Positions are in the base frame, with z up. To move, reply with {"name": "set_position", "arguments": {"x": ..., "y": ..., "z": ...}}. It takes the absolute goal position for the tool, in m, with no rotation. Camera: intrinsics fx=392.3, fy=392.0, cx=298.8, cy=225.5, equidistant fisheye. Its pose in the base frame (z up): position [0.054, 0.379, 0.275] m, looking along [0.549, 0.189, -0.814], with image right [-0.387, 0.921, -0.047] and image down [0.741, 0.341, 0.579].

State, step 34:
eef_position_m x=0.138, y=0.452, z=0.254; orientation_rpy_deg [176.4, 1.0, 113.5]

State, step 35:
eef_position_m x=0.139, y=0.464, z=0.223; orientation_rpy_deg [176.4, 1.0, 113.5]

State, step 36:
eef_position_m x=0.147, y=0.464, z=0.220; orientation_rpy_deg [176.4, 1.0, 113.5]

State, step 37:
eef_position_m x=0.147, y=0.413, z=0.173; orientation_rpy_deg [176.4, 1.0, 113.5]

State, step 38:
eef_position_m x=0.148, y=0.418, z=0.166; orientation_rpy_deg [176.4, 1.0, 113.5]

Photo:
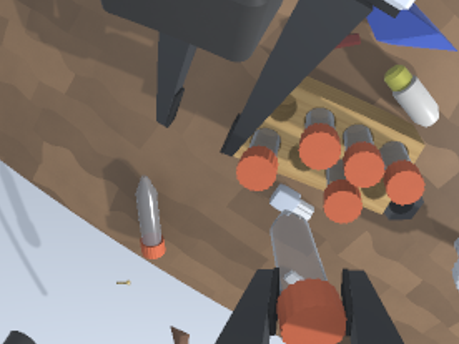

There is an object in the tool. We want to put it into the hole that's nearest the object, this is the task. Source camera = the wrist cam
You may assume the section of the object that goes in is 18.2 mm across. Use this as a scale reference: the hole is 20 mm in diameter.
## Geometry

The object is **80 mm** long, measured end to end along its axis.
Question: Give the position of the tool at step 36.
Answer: x=0.147, y=0.464, z=0.220
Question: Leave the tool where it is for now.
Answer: {"name": "set_position", "arguments": {"x": 0.148, "y": 0.418, "z": 0.166}}
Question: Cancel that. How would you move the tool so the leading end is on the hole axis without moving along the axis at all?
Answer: {"name": "set_position", "arguments": {"x": 0.150, "y": 0.425, "z": 0.166}}
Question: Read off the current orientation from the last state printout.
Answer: [176.4, 1.0, 113.5]
